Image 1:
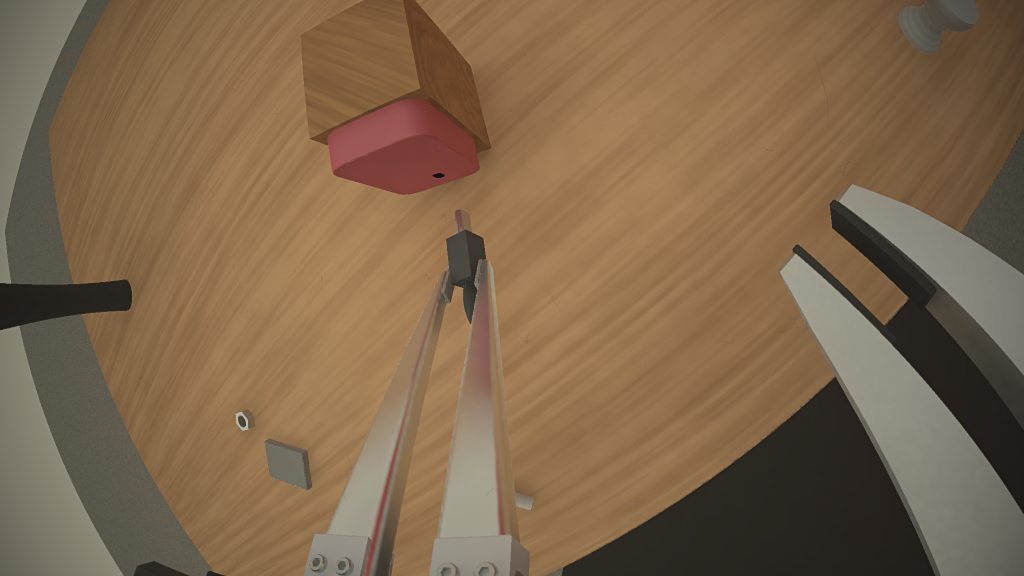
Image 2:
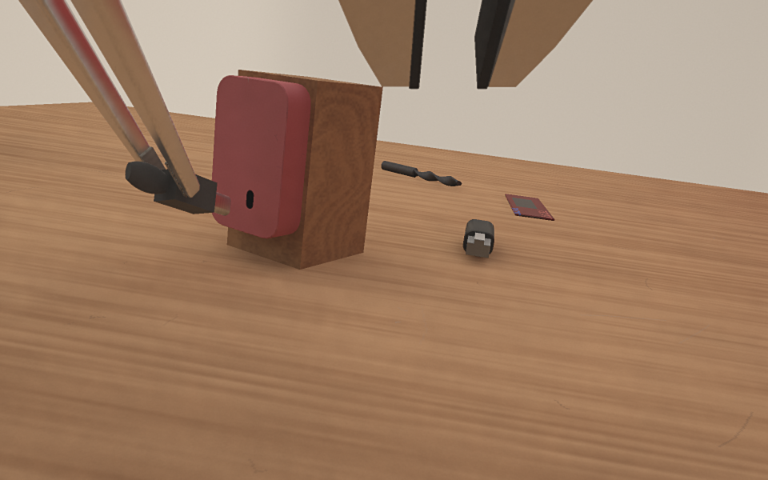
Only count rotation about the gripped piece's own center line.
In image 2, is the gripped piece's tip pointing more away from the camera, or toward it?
Away

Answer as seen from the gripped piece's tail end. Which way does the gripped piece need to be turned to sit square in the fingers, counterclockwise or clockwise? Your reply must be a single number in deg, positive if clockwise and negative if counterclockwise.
17

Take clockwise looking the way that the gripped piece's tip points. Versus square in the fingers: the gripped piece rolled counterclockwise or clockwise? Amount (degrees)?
Counterclockwise, 17 deg

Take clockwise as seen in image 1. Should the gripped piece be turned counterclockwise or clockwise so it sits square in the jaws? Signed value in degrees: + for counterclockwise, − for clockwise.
-17

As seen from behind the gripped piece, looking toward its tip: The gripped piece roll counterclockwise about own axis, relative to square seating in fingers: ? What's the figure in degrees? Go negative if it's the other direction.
17
